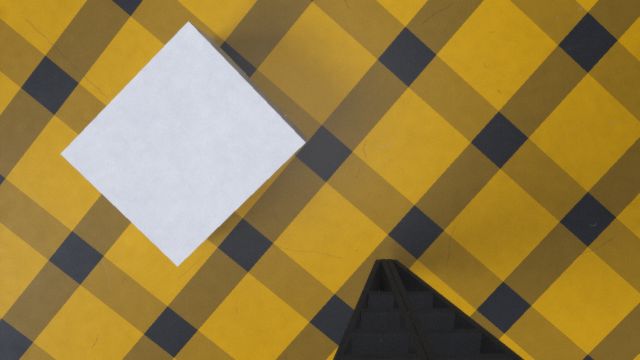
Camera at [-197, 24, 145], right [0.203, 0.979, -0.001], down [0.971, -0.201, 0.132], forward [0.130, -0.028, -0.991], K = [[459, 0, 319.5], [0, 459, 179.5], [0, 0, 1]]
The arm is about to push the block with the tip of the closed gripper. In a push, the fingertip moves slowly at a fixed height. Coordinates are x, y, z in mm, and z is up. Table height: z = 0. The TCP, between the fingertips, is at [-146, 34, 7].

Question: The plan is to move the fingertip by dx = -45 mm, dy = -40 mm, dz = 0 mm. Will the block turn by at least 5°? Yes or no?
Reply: No
